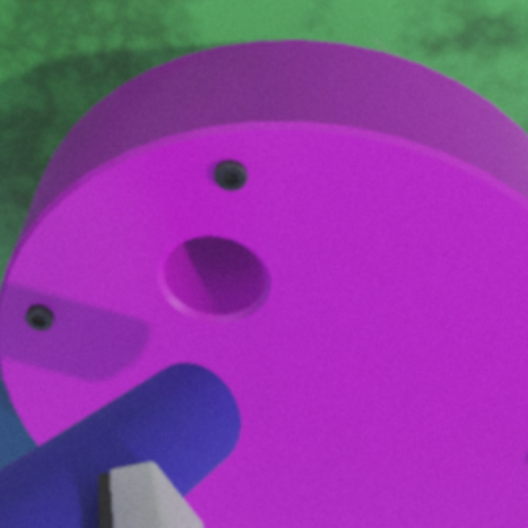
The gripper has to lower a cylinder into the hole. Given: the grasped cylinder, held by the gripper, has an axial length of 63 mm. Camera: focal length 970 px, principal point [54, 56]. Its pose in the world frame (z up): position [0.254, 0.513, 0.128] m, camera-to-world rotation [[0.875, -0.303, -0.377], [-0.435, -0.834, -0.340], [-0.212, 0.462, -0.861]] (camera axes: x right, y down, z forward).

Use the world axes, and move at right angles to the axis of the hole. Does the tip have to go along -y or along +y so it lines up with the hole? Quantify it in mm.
+y, 12.3 mm
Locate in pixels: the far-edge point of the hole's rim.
[209, 318]
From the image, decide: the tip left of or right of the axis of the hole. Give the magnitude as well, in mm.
Left, 0.9 mm
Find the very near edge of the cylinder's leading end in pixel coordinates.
[206, 367]
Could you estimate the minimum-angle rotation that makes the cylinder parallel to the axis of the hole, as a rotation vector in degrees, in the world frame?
[32, 9, 0]
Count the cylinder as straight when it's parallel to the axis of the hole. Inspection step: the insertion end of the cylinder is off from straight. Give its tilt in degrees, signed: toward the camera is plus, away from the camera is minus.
-25°
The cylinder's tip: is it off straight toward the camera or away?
Away, by 25°.
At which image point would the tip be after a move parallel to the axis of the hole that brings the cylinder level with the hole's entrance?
[200, 348]
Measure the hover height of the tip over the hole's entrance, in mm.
13.5 mm
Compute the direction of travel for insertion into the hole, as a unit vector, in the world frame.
[0.00, 0.00, -1.00]
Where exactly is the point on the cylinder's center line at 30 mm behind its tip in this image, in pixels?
[91, 490]
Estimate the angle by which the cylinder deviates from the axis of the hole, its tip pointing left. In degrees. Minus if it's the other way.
-21
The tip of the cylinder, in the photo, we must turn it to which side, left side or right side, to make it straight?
left
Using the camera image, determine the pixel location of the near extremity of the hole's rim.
[217, 240]
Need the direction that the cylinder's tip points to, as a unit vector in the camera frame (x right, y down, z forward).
[0.53, 0.00, 0.85]
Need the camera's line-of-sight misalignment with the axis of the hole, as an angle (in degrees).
41°
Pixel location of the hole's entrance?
[213, 280]
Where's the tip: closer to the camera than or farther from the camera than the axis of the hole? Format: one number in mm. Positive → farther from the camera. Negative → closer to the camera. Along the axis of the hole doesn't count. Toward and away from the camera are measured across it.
+14.2
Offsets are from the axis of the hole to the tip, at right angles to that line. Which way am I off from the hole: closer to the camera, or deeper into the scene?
Deeper into the scene.
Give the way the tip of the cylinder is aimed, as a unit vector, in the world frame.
[0.14, -0.52, -0.84]
